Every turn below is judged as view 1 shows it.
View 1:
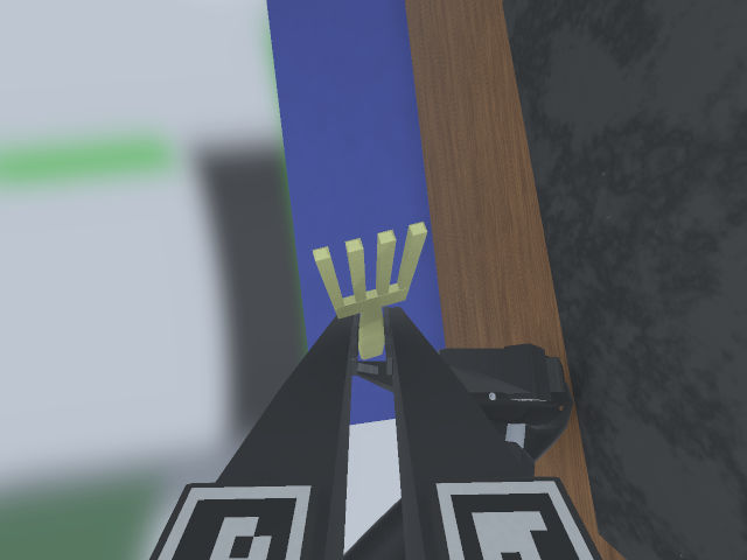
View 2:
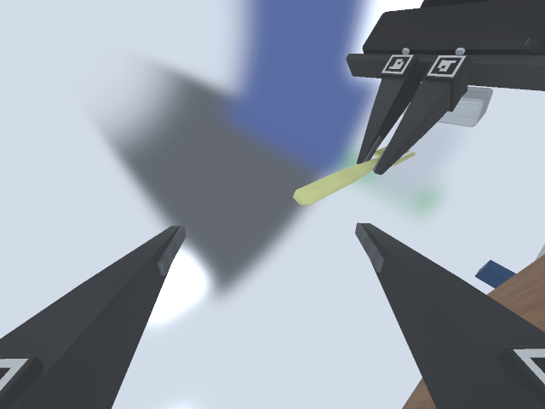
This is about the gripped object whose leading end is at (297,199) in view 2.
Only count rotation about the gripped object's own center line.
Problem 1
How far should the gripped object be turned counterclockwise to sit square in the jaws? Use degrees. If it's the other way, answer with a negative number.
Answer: -15.5
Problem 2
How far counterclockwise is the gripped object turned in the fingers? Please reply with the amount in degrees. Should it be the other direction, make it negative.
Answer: +15.5
